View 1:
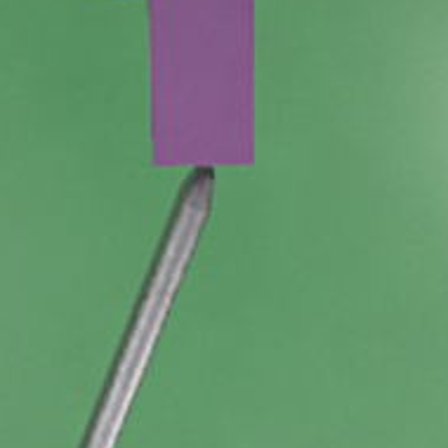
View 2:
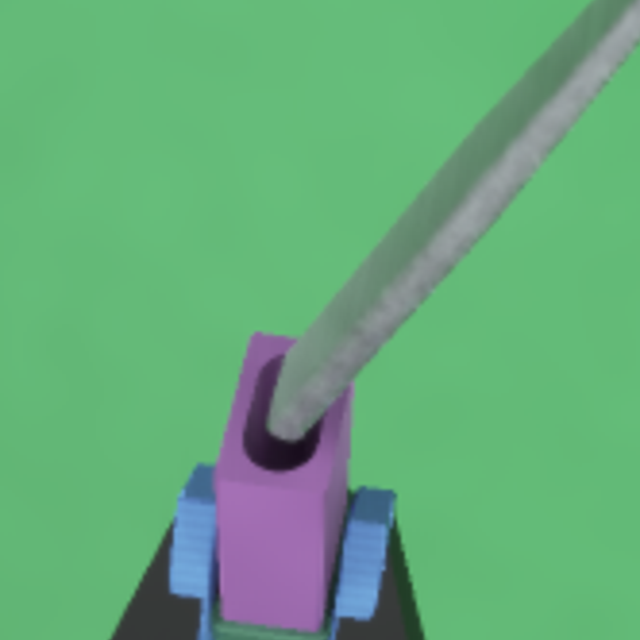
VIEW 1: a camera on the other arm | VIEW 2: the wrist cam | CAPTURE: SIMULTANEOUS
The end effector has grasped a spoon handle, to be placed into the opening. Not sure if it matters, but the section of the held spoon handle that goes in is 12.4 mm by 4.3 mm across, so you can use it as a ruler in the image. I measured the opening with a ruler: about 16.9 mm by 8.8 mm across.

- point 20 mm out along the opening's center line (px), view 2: (288, 311)
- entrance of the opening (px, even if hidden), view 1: (202, 146)
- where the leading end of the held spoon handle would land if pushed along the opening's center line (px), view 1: (205, 149)
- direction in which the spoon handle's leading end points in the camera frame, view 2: [-0.54, 0.49, 0.68]
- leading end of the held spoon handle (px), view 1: (205, 170)

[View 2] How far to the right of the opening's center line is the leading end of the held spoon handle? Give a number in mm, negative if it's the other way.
-0.7
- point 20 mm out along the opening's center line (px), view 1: (204, 284)
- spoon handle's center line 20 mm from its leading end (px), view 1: (154, 299)
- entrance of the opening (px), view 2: (287, 410)

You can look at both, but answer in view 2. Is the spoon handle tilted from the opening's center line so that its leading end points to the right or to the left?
left

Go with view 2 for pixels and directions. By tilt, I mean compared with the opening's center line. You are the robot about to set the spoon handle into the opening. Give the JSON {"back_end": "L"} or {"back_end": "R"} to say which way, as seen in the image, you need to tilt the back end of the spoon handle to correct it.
{"back_end": "L"}
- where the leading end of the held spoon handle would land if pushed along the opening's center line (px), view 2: (281, 422)

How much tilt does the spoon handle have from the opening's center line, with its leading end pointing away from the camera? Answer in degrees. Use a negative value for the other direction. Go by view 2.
+5

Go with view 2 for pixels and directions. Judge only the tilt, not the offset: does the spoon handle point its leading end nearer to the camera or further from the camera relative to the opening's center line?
further

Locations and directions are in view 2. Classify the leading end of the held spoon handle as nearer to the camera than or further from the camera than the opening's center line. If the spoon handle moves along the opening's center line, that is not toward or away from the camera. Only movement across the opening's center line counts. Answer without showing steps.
nearer

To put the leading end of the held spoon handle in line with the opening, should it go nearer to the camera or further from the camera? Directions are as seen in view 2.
further
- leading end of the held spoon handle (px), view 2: (281, 408)
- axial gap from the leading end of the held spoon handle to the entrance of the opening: 2.9 mm

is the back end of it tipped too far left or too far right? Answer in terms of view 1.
left
